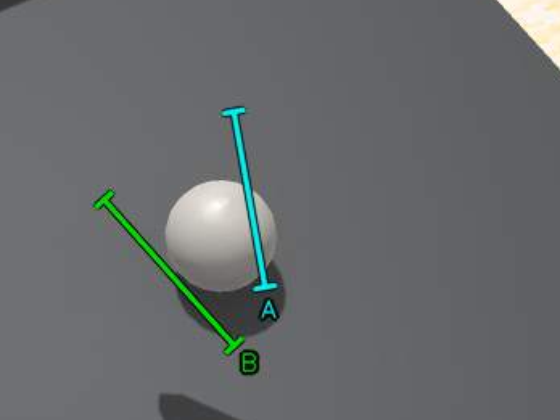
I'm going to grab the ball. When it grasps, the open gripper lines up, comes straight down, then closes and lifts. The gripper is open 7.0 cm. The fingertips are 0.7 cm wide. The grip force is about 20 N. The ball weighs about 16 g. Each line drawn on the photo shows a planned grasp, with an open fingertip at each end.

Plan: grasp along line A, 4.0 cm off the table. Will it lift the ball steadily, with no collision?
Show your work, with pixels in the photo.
Open fingertips: (233, 111) and (265, 287)
Way in: clear.
Between the pads: nothing. They close 0.4 cm short of it.
Answer: No.
